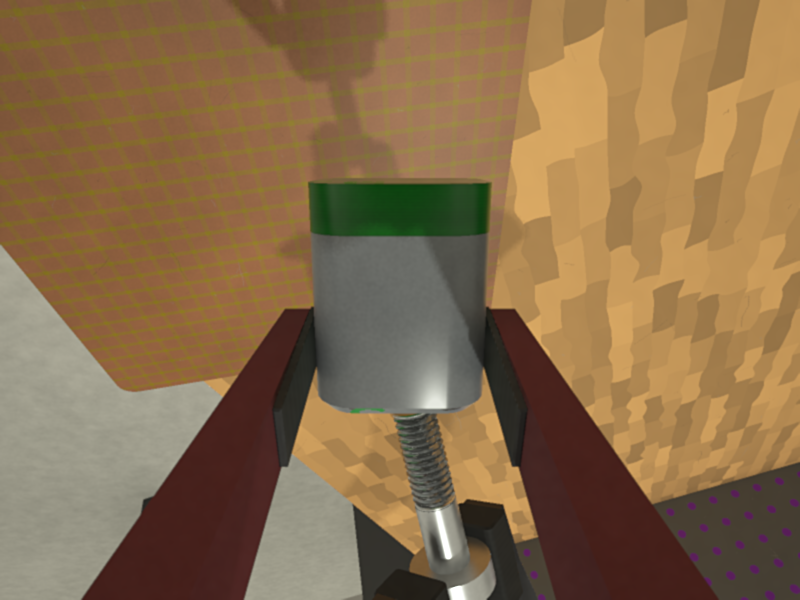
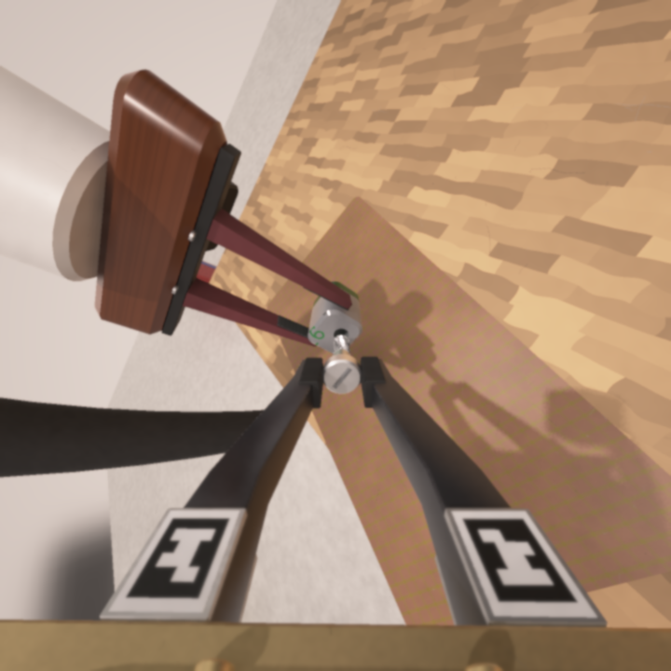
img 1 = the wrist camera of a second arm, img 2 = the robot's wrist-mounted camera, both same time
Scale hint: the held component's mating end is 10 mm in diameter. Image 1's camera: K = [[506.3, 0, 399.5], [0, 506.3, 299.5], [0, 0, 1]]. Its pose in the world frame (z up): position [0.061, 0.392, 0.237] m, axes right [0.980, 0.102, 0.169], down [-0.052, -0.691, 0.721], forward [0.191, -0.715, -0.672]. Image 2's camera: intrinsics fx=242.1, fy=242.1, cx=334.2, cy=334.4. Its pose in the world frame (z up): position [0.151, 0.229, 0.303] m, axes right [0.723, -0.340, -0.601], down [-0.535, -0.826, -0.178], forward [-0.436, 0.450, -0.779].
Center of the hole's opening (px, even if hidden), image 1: (413, 378)
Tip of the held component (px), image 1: (413, 407)
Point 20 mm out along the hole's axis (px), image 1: (412, 458)
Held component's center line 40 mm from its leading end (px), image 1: (452, 571)
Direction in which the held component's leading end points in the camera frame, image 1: [-0.23, -0.97, -0.10]
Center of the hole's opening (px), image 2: (341, 334)
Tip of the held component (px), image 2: (341, 341)
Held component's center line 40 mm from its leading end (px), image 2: (341, 373)
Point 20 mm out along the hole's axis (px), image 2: (341, 355)
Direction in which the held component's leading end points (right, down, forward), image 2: [0.02, -0.37, 0.93]
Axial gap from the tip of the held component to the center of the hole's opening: 7.1 mm
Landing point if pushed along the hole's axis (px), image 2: (341, 334)
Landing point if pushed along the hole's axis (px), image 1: (413, 378)
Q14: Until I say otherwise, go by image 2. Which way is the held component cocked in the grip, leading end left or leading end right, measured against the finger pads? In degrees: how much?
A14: 0 degrees
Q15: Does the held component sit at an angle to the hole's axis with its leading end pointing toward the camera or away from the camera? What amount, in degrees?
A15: Away, 16 degrees
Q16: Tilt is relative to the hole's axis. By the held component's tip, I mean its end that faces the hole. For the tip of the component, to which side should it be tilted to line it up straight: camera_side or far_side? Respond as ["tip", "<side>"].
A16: ["tip", "camera_side"]
